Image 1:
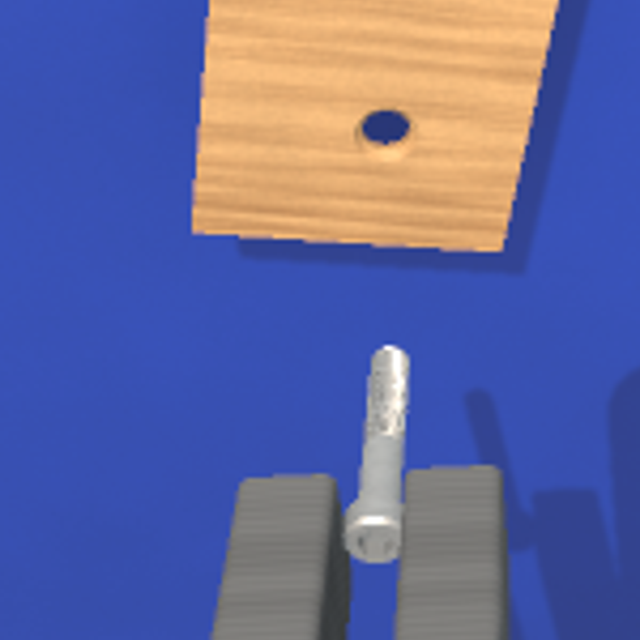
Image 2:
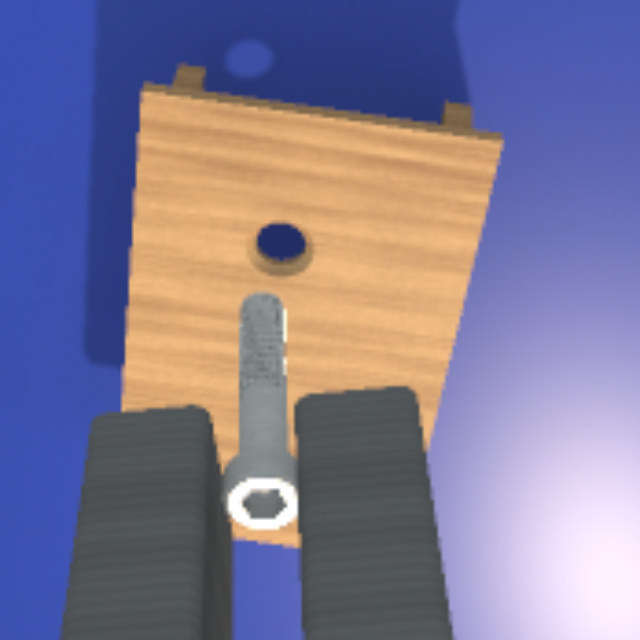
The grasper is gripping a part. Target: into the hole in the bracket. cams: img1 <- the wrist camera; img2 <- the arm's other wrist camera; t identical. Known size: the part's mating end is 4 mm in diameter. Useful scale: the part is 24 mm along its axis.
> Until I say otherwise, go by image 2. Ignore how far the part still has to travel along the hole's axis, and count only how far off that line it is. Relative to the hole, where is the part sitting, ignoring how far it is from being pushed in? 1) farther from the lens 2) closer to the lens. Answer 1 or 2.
2
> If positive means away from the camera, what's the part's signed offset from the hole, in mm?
-9.9 mm
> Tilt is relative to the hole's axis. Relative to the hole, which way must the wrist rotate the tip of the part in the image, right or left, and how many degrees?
Right, 5.9 degrees
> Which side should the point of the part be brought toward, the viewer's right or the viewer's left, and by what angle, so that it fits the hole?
The viewer's right, 5.9°
